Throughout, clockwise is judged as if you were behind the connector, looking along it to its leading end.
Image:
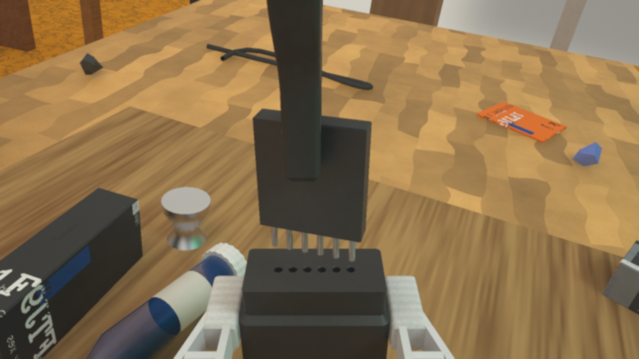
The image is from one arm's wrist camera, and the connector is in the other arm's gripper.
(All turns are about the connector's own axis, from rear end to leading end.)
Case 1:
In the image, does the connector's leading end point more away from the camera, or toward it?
away
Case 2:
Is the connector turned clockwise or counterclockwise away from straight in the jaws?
clockwise
